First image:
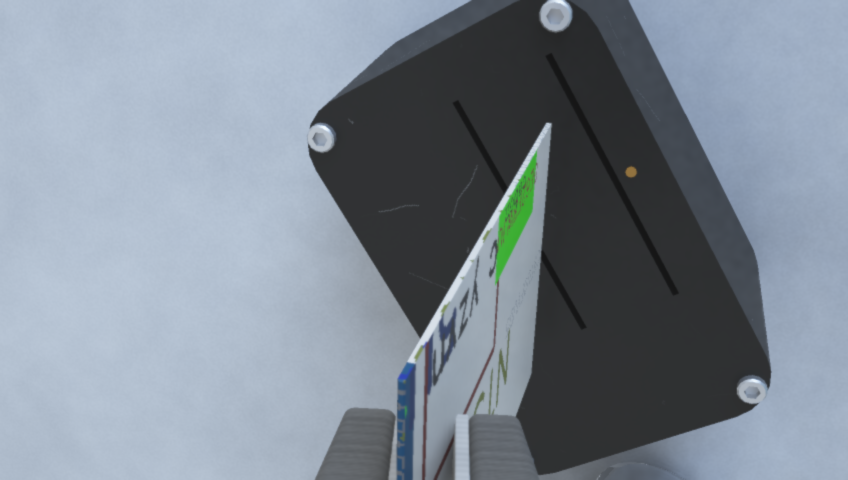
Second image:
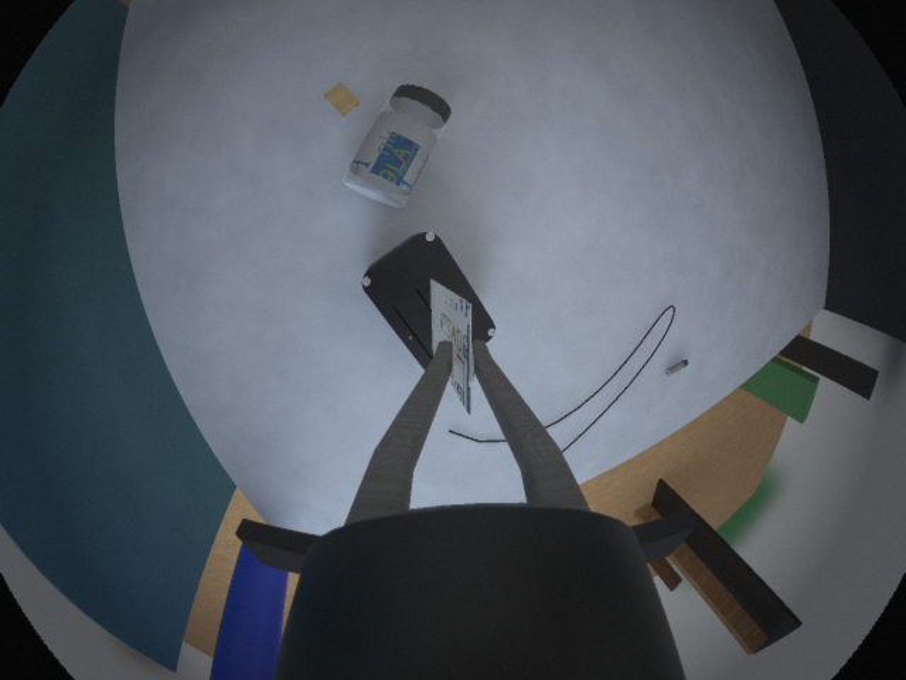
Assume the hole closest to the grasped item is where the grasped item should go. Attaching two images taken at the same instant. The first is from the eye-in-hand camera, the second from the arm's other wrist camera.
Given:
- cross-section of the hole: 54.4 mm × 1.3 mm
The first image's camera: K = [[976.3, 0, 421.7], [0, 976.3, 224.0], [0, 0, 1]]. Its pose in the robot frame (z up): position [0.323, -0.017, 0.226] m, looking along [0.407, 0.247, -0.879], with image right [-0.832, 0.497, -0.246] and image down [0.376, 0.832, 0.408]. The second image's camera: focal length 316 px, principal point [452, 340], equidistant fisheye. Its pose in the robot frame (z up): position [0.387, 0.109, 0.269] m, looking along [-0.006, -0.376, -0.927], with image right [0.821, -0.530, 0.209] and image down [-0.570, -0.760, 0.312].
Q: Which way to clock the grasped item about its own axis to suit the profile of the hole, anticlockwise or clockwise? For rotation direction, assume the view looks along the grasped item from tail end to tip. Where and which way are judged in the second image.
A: anticlockwise

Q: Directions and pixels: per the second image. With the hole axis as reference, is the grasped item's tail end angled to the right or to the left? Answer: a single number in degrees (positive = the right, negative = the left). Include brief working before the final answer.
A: Tip at [432, 317]
50 mm back along its center line: [450, 339]
If it were straight, that would be at [445, 339]
The difference has a component of 4.4 px to the right
At about 1.78 px/mm, that's 4.4 / 1.78 = 2.5 mm
Its tail end leans asin(2.5 / 50) = 3° that way, so its tip points to the left
=> 3

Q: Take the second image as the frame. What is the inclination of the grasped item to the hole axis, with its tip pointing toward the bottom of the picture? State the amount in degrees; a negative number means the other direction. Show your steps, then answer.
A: Tip at [432, 317]
50 mm back along its center line: [450, 339]
If it were straight, that would be at [445, 339]
The difference has a component of 0.3 px toward the top of the picture
At about 1.72 px/mm, that's 0.3 / 1.72 = 0.2 mm
Its tail end leans asin(0.2 / 50) = 0° that way
=> 0

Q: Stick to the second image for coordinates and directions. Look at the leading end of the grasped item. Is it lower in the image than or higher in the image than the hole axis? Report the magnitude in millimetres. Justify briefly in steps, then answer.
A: Tip at [432, 317], hole at [437, 319]
Gap along the axis ≈ 7.9 mm
Pushed straight in, it lands at [430, 314]
Its miss has a component of 4.8 px toward the top of the picture
Scale that way ≈ 1.34 px/mm
Offset = 4.8 / 1.34 = 3.6 mm
=> higher, 3.6 mm
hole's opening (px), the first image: [521, 218]
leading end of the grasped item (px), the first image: [538, 255]
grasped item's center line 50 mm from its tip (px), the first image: [474, 400]
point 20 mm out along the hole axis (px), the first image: [504, 263]
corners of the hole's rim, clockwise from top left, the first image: [454, 107], [460, 104], [584, 323], [578, 325]
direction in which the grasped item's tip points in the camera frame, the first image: [0.29, -0.40, 0.87]
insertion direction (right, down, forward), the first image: [0.25, -0.41, 0.88]
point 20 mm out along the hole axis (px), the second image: [442, 326]
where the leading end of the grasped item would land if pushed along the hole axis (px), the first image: [544, 238]

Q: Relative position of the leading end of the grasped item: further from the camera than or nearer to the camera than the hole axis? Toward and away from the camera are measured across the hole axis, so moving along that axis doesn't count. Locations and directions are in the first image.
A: further

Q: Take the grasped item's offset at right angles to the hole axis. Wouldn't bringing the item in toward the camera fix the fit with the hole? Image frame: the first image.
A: Yes
